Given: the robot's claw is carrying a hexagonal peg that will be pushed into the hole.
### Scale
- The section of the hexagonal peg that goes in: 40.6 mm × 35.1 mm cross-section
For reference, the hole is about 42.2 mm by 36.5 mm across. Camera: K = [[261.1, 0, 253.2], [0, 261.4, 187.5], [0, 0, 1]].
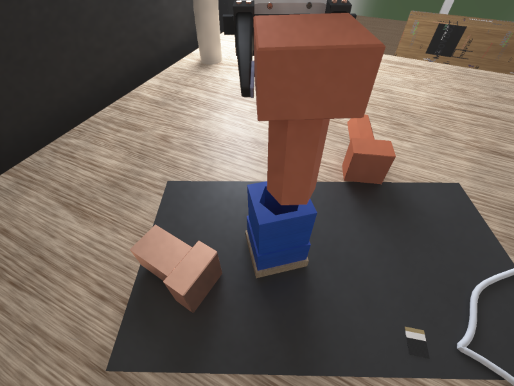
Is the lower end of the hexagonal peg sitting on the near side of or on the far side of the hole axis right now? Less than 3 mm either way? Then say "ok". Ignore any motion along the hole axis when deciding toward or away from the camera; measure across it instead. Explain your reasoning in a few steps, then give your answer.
Tip at (291,189), hole at (280,198)
Gap along the axis ≈ 29.6 mm
Pushed straight in, it lands at (288,210)
Its miss has a component of 11.7 px to the near side
Scale that way ≈ 0.83 px/mm
Offset = 11.7 / 0.83 = 14.1 mm
Answer: near side
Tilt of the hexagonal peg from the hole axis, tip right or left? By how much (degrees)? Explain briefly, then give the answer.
Tip at (291,189)
50 mm back along its center line: (296,140)
If it were straight, that would be at (297,142)
The difference has a component of 1.3 px left
At about 1.44 px/mm, that's 1.3 / 1.44 = 0.9 mm
Its rear end leans asin(0.9 / 50) = 1° that way, so its tip points right
Answer: 1° right
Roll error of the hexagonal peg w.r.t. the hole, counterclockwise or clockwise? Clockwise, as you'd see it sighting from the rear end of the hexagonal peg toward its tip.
clockwise
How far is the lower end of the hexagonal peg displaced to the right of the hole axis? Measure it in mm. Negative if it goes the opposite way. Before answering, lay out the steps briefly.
Tip at (291,189), hole at (280,198)
Gap along the axis ≈ 29.6 mm
Pushed straight in, it lands at (288,210)
Its miss has a component of 9.0 px right
Scale that way ≈ 1.07 px/mm
Offset = 9.0 / 1.07 = 8.4 mm
Answer: 8.4
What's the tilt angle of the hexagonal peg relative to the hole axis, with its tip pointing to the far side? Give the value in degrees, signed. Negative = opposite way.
-3
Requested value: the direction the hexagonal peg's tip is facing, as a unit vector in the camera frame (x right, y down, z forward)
[0.02, 0.70, 0.72]
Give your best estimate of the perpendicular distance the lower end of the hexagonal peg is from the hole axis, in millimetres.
16.5
